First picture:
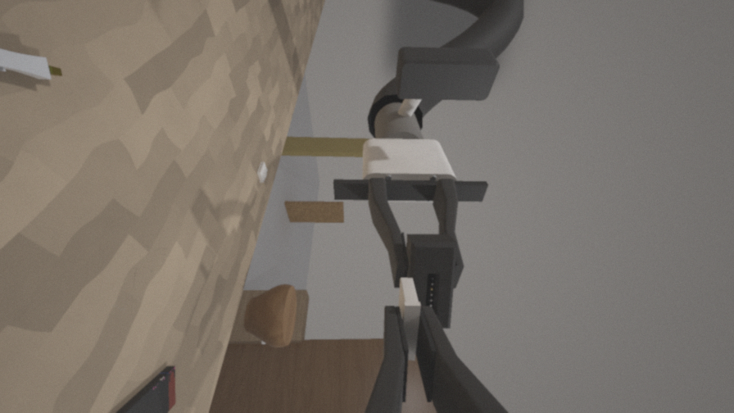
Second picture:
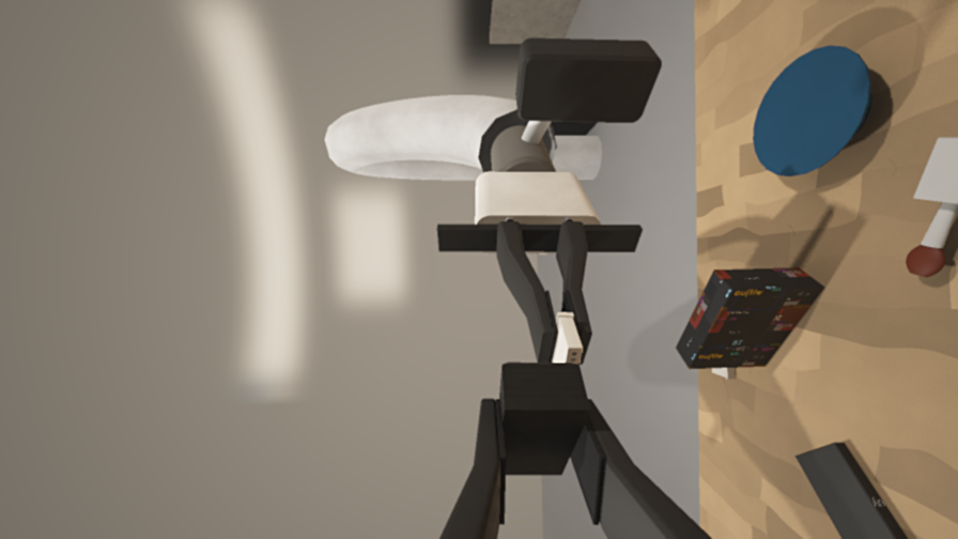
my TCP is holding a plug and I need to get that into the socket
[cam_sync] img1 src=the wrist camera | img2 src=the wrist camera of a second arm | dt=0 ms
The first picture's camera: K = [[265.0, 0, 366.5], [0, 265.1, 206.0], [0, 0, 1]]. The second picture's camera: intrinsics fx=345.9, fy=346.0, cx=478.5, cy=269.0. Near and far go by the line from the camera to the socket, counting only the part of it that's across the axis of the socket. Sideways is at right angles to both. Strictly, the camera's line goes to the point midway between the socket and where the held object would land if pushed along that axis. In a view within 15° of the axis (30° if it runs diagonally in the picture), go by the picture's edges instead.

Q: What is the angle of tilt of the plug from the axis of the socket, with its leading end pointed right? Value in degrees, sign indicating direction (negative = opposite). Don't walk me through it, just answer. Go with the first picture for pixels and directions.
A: +4
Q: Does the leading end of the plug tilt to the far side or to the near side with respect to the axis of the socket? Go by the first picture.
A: near side
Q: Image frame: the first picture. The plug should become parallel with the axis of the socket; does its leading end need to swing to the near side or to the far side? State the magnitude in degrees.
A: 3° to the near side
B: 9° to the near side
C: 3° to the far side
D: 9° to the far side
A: D
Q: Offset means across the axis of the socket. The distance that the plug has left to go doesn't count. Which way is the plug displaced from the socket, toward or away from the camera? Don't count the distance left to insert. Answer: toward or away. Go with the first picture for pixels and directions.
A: toward
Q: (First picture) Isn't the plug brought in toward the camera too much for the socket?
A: Yes
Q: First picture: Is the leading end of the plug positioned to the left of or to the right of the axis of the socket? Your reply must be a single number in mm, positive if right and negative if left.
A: -13.0
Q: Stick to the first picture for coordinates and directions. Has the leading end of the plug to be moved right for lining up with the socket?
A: yes
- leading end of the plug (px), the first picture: (404, 301)
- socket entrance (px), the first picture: (432, 299)
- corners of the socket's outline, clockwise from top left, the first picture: (427, 273), (439, 273), (436, 323), (424, 323)
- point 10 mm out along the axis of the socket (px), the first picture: (437, 310)
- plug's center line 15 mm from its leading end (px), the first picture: (408, 326)
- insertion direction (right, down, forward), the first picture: [-0.01, -0.18, 0.98]
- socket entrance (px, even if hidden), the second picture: (529, 407)
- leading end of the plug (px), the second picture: (570, 374)
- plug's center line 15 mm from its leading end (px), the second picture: (562, 346)
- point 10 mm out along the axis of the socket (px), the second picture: (526, 381)
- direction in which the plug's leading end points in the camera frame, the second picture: [-0.02, 0.52, -0.86]
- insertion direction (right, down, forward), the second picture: [0.00, 0.66, -0.75]
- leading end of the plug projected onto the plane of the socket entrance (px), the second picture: (575, 401)
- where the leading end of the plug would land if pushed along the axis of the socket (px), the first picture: (401, 290)
